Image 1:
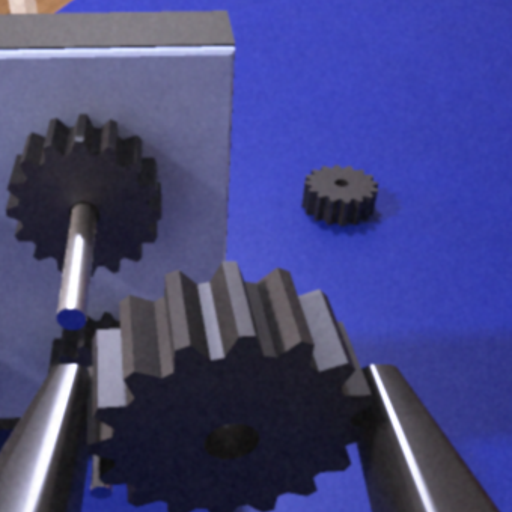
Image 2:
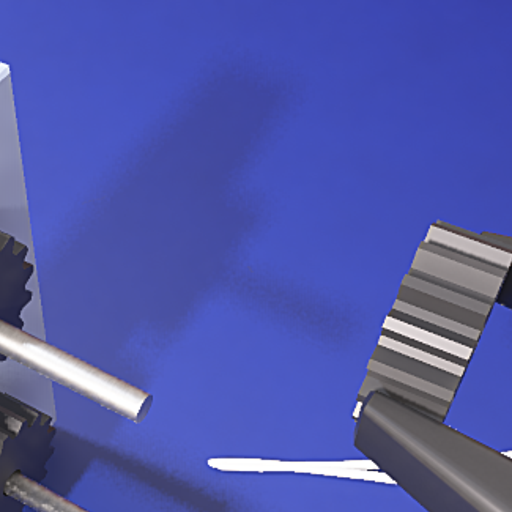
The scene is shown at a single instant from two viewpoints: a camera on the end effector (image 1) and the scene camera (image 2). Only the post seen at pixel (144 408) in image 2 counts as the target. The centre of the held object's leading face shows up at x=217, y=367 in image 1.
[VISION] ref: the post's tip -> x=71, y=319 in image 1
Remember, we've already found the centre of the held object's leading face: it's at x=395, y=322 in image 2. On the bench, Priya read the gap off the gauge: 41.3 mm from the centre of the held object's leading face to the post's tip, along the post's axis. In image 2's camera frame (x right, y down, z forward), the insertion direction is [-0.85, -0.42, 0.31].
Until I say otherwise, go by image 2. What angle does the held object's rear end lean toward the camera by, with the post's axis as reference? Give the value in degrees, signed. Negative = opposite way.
-2
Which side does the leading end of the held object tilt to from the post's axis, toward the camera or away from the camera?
Toward
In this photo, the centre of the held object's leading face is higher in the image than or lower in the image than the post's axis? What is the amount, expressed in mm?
Higher, 39.4 mm
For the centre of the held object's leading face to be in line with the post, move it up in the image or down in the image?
Down
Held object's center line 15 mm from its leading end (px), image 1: x=230, y=434
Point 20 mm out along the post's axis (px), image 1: x=63, y=379
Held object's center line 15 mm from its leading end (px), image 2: x=466, y=349
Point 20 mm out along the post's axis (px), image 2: x=223, y=449
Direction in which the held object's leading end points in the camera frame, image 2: [-0.88, -0.38, 0.27]
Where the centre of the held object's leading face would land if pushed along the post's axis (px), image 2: x=220, y=245
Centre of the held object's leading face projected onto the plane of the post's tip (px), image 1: x=204, y=231
